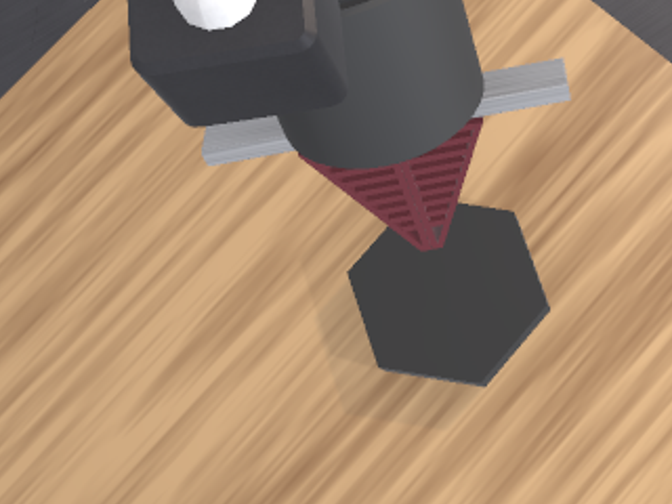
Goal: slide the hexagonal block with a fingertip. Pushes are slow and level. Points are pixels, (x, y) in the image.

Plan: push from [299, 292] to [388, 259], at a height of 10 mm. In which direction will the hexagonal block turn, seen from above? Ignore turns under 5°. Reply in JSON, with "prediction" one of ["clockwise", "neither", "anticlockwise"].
{"prediction": "clockwise"}
